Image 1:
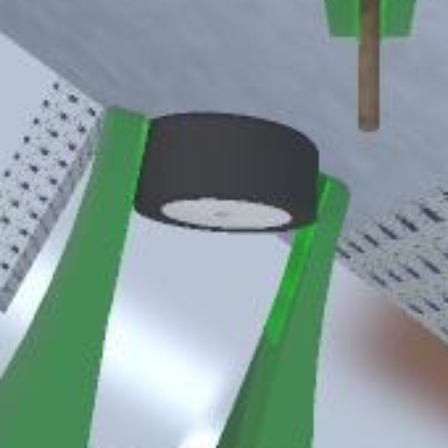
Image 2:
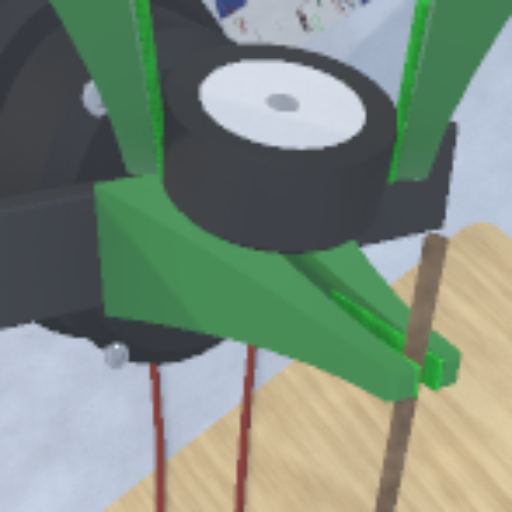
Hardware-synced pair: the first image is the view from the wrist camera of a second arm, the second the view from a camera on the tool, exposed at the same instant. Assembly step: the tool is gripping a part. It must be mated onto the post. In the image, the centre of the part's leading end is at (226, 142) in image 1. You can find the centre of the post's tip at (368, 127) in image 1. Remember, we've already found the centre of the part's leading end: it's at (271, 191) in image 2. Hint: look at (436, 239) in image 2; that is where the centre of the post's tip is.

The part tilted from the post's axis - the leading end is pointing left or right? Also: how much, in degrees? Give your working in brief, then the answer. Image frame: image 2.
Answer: Leading end at (271, 191)
10 mm back along its center line: (282, 107)
If it were straight, that would be at (277, 102)
The difference has a component of 5.7 px right
At about 8.21 px/mm, that's 5.7 / 8.21 = 0.7 mm
Its back end leans asin(0.7 / 10) = 4° that way, so its leading end points left
Final answer: 4° left
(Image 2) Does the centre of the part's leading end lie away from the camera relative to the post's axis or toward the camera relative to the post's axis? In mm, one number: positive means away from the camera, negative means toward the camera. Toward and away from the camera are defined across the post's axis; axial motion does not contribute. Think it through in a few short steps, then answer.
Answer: Image 2: leading end at (271, 191), post at (436, 239)
Image 1: leading end at (226, 142), post at (368, 127)
Let g be the gap along the axis, d the offset away from image 2's camera, and s the offset to the right in image 2
s ≈ -22.6 mm
In image 2 it looks 2.6 mm out along the axis: 0.93 g + 0.38 d + 0.03 s = 2.6
In image 1 it looks 2.2 mm out along the axis: 0.91 g - 0.33 d + 0.26 s = 2.2
Solving: g = 6.4 mm, d = -6.9 mm
Final answer: -6.9
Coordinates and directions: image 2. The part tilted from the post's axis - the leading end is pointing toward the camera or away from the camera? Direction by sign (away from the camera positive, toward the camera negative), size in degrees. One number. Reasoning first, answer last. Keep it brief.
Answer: If it were straight, the part would be seen about 69° from end-on
It's seen about 62° from end-on
Its back end leans 69 - 62 = 7° toward the camera, so its leading end points away from the camera
Final answer: 7
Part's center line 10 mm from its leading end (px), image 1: (227, 211)
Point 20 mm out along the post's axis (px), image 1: (367, 252)
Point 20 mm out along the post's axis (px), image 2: (468, 67)
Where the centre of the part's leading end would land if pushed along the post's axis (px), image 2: (268, 243)
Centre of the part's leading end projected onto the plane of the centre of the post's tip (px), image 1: (226, 100)
